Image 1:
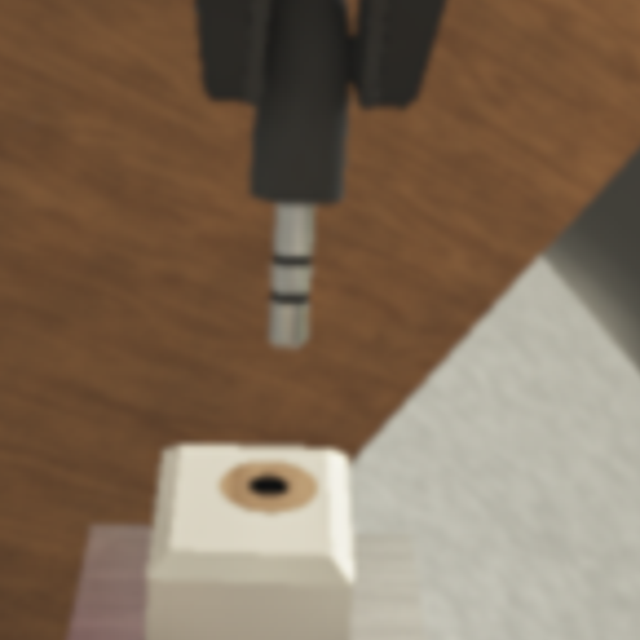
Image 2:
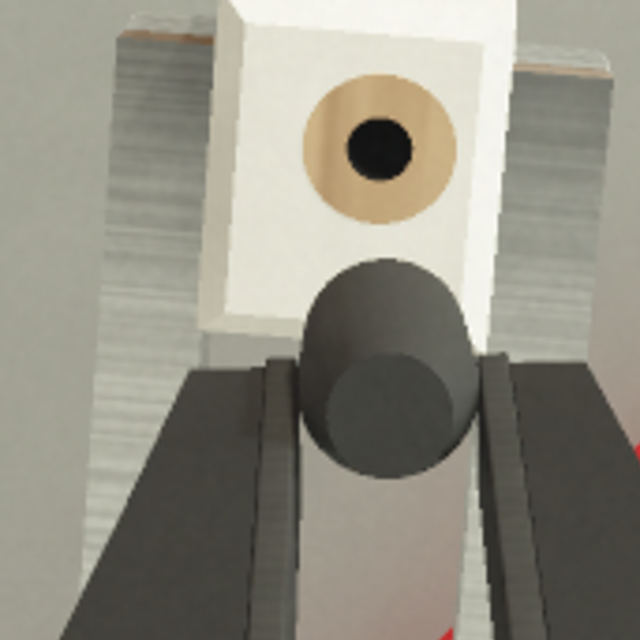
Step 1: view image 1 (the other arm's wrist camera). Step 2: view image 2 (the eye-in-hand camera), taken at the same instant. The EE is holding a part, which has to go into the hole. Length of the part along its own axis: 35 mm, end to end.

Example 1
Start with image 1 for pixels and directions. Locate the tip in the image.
(286, 343)
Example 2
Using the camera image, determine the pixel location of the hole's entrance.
(268, 486)
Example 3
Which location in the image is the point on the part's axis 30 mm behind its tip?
(307, 17)
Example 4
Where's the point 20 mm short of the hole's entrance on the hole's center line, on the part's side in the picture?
(275, 303)
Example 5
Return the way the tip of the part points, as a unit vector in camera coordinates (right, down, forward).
[-0.06, 0.97, 0.24]
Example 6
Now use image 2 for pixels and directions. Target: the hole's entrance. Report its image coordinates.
(379, 149)
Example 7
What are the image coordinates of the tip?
(383, 301)
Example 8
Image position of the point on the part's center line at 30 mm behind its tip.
(388, 396)
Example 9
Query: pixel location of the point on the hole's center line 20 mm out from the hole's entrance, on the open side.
(368, 236)
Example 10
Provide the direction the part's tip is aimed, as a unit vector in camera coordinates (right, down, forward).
[-0.01, -0.03, 1.00]
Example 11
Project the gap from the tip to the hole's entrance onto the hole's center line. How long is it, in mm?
18.1 mm
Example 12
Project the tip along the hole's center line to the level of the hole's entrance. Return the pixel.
(391, 216)
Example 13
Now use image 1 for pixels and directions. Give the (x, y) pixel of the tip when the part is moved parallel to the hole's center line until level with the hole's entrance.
(279, 510)
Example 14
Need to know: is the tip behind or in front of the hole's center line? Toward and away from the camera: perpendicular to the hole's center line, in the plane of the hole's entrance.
in front
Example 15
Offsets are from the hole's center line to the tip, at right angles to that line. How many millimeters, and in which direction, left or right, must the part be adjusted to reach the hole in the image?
1.2 mm, left
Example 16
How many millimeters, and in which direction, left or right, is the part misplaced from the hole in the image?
1.2 mm, right
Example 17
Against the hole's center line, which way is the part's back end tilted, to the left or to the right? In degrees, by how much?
right, 1 degree
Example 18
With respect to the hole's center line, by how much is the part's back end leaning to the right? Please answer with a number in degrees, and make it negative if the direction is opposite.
+1
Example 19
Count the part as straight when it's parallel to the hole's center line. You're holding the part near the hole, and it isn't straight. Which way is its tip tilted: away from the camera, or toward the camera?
toward
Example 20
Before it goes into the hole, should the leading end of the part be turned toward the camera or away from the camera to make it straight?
away
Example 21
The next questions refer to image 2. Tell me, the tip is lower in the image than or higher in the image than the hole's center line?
lower
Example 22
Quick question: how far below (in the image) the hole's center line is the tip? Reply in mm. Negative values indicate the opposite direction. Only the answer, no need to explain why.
+4.4
